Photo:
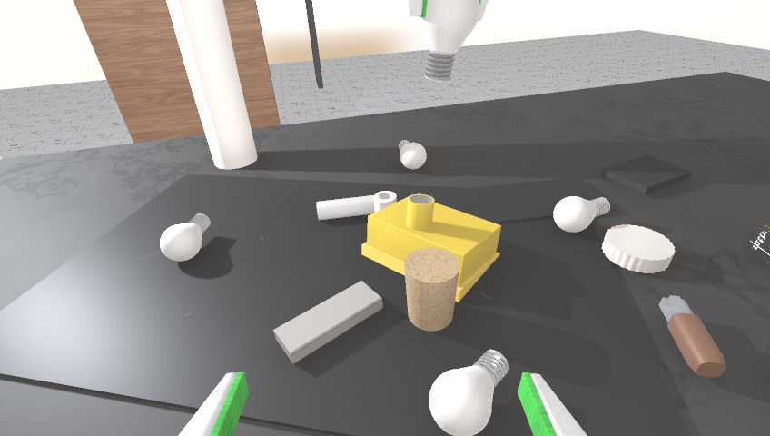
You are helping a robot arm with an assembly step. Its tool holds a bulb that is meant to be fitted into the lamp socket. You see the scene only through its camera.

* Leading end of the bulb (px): x=437, y=78
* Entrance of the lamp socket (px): x=421, y=199
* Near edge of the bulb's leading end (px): x=436, y=82
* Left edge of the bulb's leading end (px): x=424, y=76
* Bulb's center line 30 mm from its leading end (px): x=449, y=13
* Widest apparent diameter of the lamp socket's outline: 23 px
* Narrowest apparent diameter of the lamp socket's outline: 9 px
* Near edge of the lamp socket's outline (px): x=420, y=203
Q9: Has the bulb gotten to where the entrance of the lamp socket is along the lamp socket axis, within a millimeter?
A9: No
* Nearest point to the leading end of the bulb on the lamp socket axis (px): x=433, y=72
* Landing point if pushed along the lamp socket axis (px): x=423, y=218
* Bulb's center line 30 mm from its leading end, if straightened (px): x=444, y=13
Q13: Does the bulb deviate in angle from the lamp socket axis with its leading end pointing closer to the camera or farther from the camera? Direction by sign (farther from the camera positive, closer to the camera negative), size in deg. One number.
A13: 7
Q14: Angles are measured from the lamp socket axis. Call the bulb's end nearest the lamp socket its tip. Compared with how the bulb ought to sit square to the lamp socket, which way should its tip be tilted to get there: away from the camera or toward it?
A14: Toward it
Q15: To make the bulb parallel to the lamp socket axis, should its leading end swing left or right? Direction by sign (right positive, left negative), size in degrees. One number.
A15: 4
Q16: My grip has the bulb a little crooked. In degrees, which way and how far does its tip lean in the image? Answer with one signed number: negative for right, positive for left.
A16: 4°
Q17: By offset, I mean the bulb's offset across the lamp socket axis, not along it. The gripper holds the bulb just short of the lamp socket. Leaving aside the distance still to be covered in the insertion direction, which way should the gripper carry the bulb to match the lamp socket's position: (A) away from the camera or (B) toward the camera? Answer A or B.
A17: A
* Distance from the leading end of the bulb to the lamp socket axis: 28.9 mm
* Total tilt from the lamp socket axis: 9 deg
